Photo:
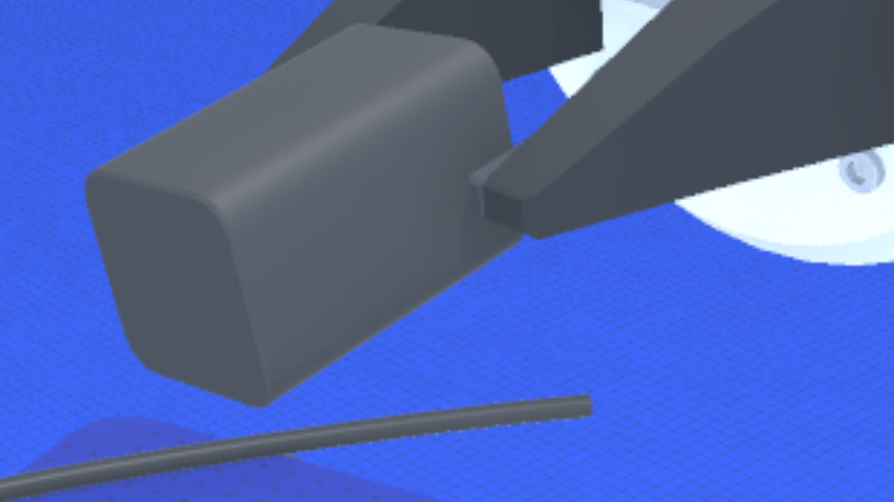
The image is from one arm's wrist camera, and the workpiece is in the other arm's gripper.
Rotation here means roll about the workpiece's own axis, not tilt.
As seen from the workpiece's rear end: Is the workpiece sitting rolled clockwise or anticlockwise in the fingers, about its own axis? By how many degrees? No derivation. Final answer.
8 degrees clockwise
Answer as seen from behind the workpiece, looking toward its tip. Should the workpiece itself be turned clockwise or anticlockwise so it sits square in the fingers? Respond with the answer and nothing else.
anticlockwise
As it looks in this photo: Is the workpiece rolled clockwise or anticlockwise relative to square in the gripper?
anticlockwise
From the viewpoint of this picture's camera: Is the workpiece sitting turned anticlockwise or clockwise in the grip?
anticlockwise
